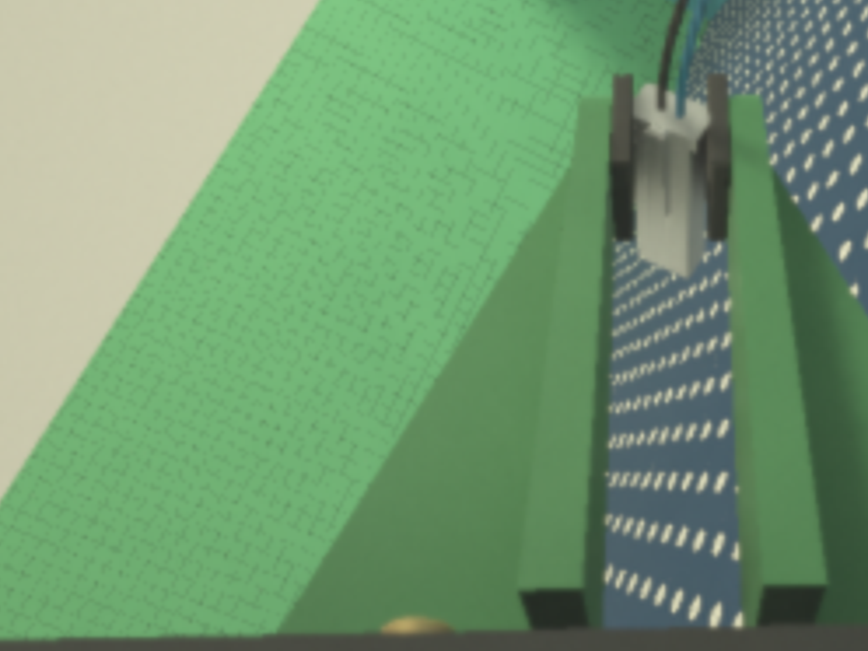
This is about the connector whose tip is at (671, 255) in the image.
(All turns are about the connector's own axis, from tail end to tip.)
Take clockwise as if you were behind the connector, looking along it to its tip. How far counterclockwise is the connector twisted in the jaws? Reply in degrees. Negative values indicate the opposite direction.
-29
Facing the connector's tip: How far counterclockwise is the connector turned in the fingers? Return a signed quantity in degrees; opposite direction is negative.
+29
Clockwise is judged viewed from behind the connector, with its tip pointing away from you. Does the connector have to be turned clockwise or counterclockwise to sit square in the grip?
Counterclockwise
